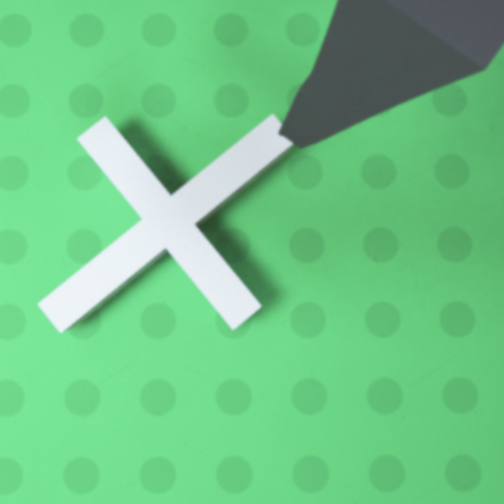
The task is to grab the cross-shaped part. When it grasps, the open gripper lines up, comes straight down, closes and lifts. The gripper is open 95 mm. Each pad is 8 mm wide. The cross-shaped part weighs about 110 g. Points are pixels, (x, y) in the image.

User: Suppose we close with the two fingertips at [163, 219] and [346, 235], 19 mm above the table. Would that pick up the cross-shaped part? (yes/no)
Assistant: no
